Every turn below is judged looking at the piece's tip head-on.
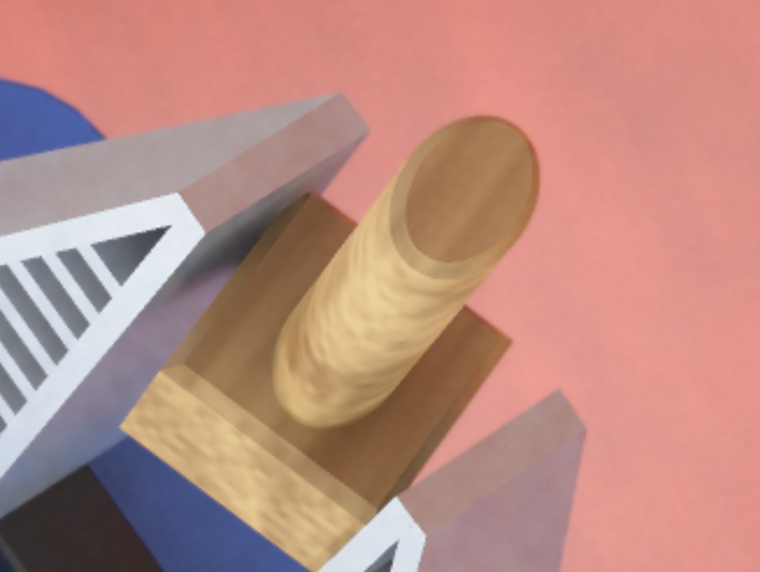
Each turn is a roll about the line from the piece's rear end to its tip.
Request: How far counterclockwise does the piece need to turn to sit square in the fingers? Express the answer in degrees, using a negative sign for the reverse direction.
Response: -18
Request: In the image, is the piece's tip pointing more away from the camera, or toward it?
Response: toward
